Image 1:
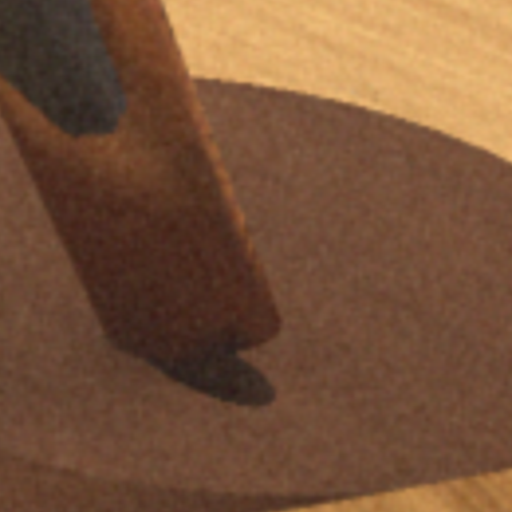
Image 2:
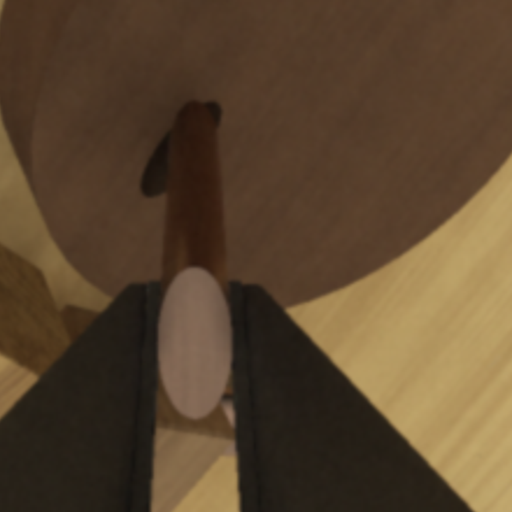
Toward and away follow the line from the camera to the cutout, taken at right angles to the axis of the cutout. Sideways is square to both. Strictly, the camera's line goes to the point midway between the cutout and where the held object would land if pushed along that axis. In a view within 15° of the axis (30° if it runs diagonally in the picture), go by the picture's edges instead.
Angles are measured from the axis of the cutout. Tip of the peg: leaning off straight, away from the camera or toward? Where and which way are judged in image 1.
Away

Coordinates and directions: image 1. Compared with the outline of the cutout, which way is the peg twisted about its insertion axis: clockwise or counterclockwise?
It's twisted counterclockwise.

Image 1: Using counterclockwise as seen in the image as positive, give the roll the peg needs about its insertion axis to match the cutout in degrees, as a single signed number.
-33.8

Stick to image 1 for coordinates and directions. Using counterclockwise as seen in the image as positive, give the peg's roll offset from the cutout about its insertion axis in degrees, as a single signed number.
33.8

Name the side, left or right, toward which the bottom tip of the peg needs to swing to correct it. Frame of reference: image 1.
left

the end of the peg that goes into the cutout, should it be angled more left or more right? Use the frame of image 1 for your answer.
left

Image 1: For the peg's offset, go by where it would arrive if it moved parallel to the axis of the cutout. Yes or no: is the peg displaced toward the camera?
No

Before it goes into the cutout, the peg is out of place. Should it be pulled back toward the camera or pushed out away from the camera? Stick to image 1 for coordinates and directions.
Pulled back

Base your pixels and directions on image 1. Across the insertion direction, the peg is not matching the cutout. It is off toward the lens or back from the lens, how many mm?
Back from the lens, 0.8 mm.

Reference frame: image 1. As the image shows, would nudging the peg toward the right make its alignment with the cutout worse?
No

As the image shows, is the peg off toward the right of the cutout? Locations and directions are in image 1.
No

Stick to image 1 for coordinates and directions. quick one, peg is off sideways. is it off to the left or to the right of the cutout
to the left
